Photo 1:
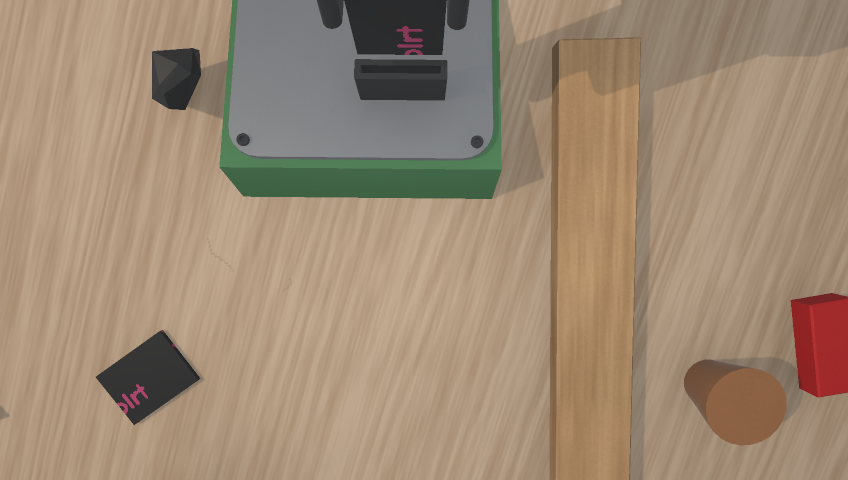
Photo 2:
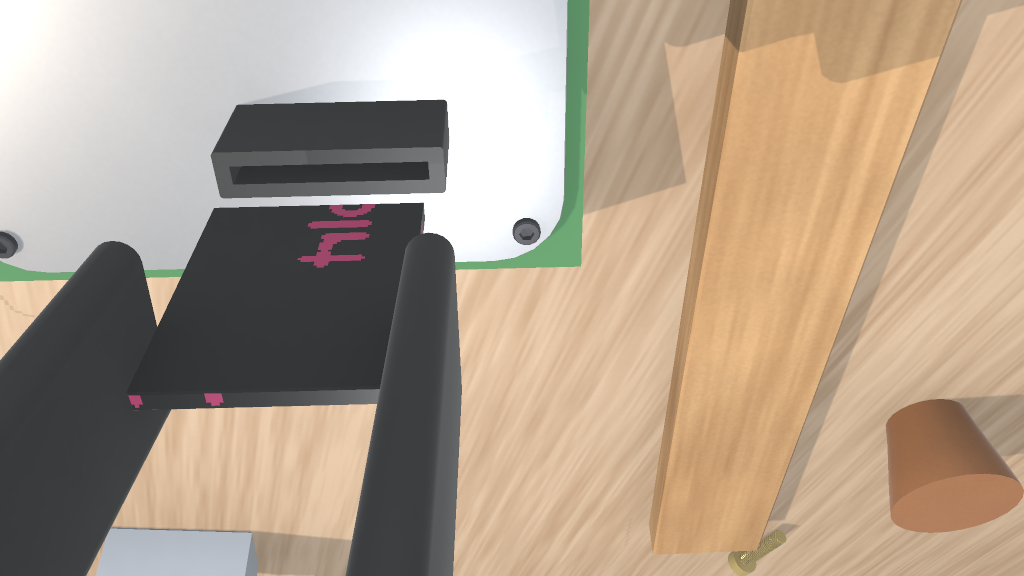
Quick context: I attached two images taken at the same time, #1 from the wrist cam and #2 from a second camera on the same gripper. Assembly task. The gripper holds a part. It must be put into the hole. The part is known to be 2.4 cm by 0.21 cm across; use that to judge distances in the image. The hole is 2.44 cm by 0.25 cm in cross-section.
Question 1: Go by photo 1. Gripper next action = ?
It's lined up and straight, so push it straight in.
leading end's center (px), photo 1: [400, 51]
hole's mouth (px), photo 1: [400, 69]
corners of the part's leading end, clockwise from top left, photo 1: [357, 47], [442, 48], [442, 55], [357, 54]
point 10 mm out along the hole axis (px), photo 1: [399, 50]
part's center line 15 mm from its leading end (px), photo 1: [397, 17]
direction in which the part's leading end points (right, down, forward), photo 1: [0.00, 0.15, 0.99]
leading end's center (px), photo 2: [320, 212]
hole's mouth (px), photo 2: [330, 173]
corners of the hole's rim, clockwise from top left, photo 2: [229, 166], [428, 161], [429, 179], [232, 184]
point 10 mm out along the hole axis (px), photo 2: [318, 215]
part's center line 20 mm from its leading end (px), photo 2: [290, 316]
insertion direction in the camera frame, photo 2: [-0.02, -0.58, 0.81]
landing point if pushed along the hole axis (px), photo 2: [331, 173]
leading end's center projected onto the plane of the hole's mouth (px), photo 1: [401, 69]
